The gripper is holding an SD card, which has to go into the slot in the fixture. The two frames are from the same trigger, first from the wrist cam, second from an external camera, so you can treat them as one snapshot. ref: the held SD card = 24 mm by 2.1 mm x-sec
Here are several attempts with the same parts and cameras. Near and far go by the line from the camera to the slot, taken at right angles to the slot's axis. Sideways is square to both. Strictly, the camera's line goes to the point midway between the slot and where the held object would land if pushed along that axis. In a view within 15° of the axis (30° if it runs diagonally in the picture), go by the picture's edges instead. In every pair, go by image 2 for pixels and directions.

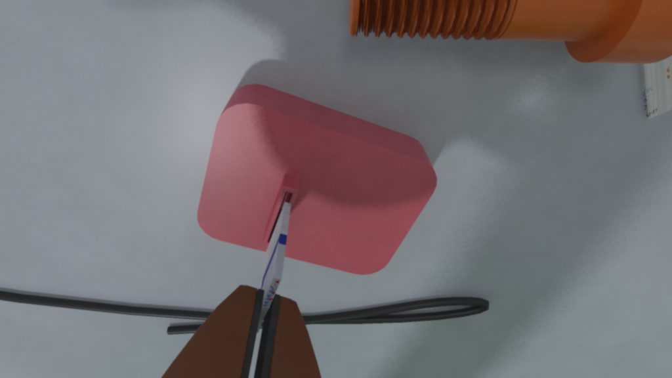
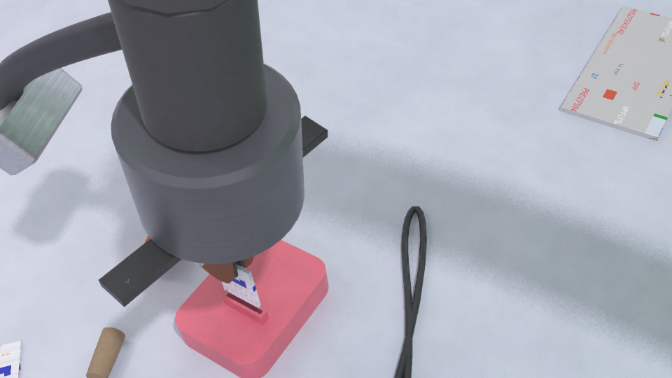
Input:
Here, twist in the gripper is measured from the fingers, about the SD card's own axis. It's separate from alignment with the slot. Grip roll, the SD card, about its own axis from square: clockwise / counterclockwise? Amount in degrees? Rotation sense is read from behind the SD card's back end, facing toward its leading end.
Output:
8° counterclockwise
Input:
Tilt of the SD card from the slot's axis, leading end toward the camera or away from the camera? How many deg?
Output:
0°
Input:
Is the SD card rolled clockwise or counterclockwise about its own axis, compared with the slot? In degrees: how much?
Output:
0°
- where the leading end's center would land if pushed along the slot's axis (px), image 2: [244, 303]

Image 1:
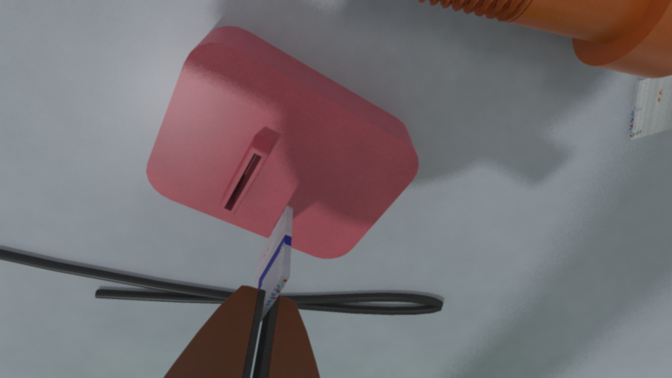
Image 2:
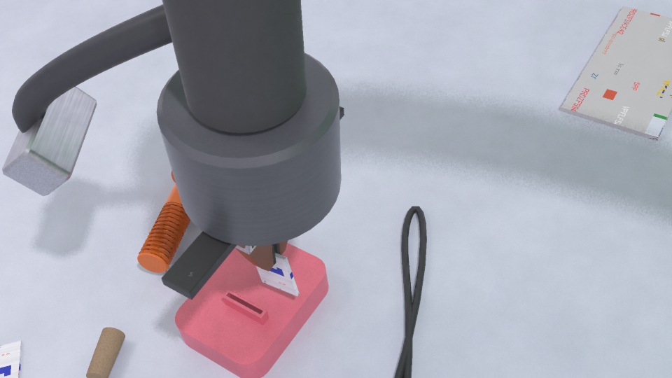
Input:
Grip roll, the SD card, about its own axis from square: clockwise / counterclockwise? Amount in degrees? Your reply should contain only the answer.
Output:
0°
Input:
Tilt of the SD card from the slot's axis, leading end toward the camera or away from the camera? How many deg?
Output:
4° toward
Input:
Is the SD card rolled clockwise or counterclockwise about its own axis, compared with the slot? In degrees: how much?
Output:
2° counterclockwise
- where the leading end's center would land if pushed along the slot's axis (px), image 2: [281, 289]

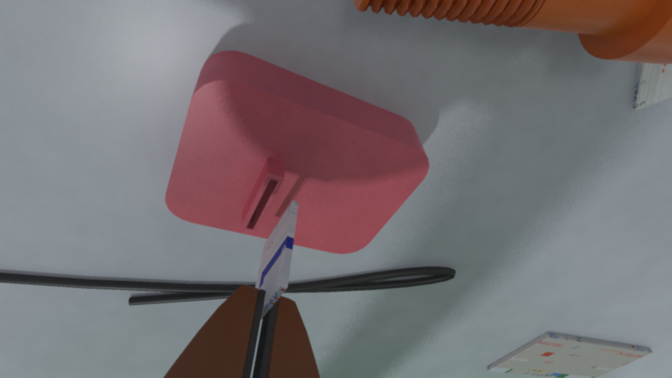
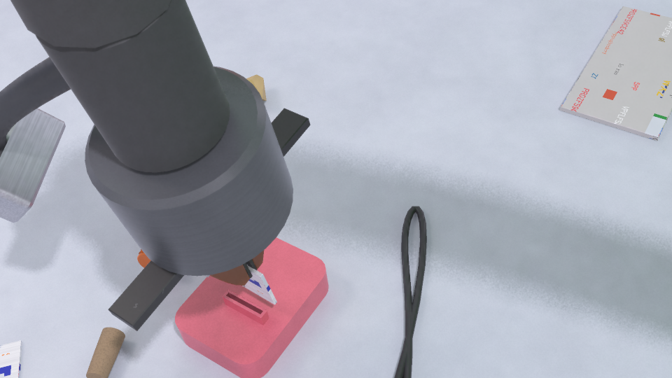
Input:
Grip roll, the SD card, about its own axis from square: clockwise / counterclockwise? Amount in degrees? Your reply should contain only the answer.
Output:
0°
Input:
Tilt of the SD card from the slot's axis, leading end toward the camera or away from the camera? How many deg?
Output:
4° away
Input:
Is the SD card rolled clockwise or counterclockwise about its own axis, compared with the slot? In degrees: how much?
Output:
2° clockwise
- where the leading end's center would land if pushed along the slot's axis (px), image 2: [259, 295]

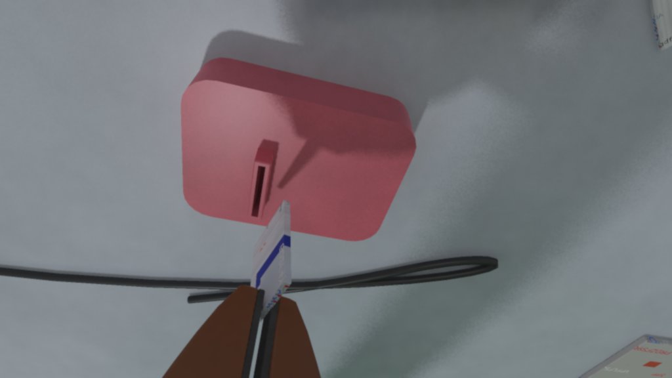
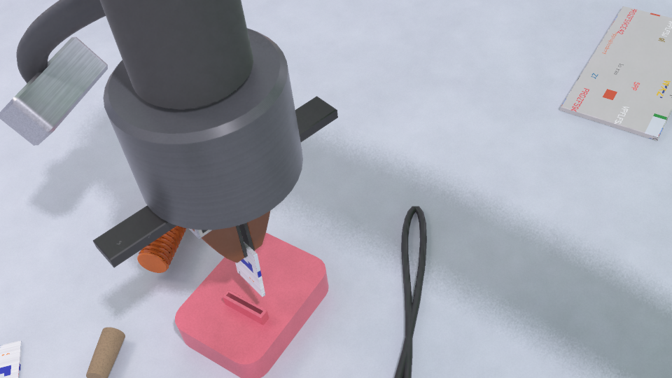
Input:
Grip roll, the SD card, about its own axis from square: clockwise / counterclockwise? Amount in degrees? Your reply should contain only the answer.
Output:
2° clockwise
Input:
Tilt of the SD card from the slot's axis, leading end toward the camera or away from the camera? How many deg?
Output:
6° toward
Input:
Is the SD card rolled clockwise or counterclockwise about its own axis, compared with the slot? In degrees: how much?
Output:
17° clockwise
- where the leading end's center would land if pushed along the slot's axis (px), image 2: [255, 296]

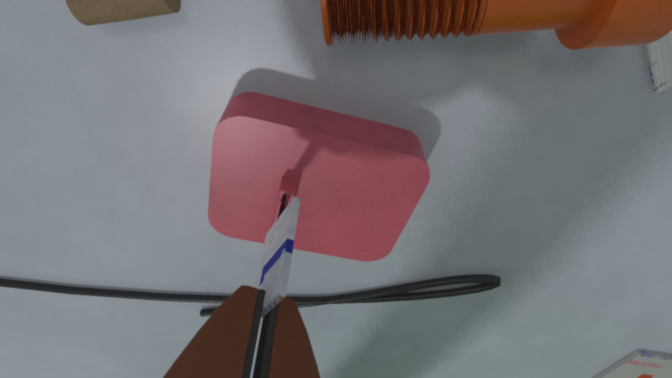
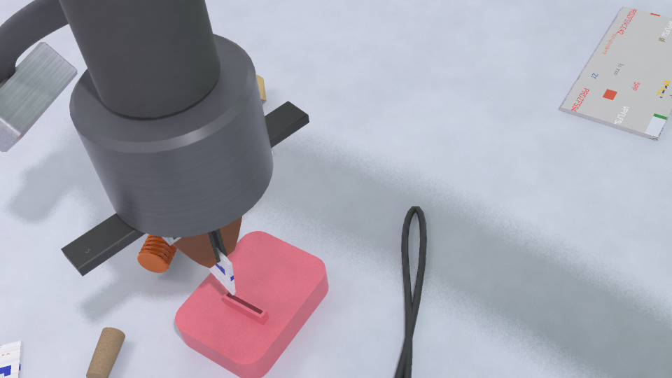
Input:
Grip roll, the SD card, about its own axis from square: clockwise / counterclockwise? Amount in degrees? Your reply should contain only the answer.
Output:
0°
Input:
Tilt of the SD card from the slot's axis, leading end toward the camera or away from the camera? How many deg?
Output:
8° away
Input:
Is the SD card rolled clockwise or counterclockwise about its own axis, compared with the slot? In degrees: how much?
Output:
14° clockwise
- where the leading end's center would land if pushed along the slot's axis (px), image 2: [225, 293]

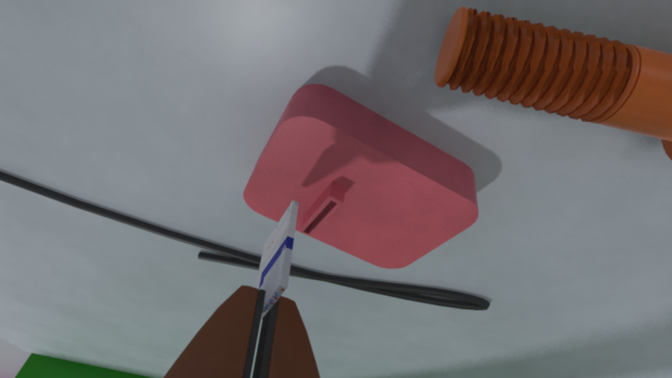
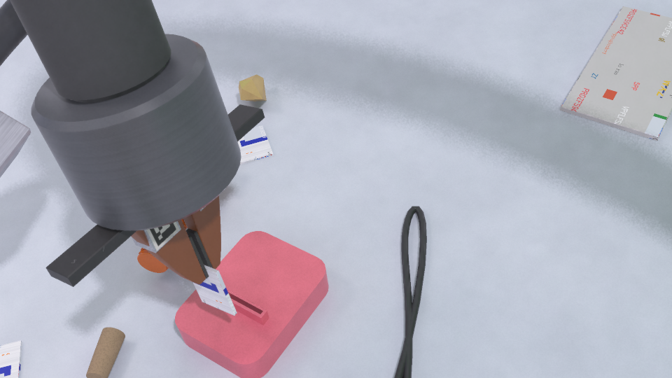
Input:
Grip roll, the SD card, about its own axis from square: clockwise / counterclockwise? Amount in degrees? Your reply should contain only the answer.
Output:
0°
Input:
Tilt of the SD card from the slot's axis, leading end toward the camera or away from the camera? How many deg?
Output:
12° toward
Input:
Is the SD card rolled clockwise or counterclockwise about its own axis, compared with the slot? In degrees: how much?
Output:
0°
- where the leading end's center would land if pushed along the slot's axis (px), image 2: [223, 319]
